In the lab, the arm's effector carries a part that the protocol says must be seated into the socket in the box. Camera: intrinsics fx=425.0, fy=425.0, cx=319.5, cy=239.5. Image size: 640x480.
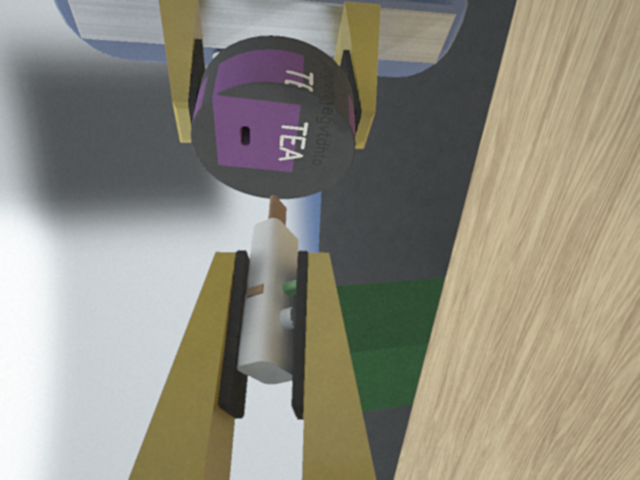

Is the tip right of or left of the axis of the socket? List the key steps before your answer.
Tip at [278, 202], socket at [245, 136]
Gap along the axis ≈ 17.2 mm
Pushed straight in, it lands at [282, 143]
Its miss has a component of 37.6 px right
Scale that way ≈ 4.36 px/mm
Offset = 37.6 / 4.36 = 8.6 mm
=> right
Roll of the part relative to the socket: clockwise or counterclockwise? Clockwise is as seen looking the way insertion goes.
counterclockwise
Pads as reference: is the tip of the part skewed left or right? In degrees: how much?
1° left
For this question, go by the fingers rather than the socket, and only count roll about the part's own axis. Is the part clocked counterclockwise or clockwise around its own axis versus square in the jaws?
counterclockwise
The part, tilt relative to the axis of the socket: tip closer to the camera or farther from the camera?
farther
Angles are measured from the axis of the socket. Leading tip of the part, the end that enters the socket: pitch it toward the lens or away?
Toward the lens
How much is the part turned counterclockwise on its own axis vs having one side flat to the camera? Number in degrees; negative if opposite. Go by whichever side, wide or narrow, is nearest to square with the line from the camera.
+36
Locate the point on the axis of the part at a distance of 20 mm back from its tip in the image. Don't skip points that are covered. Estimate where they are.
[273, 282]
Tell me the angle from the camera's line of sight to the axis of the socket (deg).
45
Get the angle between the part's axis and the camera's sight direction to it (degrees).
47
